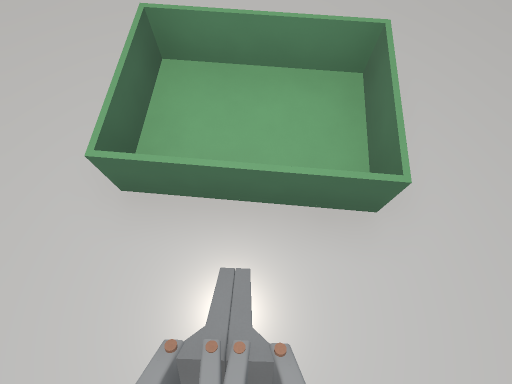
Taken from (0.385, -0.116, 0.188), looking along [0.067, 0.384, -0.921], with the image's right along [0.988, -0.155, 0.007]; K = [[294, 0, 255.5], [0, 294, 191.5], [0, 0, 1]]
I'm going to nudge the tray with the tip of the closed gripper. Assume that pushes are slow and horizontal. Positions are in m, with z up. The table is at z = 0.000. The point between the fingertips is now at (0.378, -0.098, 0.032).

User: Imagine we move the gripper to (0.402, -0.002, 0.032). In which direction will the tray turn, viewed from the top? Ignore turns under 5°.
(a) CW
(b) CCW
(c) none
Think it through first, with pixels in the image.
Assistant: The push goes from (235, 280) to (252, 121).
In the image, it goes mostly up.
The center of mass is at (255, 112). Projected to the push's height, it's at (255, 97).
The push's line passes through the center of mass.
Pushing up, through the center of mass, slides it with almost no turn.
Answer: c

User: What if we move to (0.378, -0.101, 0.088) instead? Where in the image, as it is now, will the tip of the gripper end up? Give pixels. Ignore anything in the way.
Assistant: (226, 269)

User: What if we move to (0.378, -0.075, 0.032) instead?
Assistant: (230, 237)

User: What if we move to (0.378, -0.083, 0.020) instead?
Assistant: (233, 255)

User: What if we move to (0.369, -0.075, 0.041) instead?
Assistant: (212, 235)

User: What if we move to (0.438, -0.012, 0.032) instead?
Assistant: (311, 126)

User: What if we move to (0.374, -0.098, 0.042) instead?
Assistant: (225, 279)
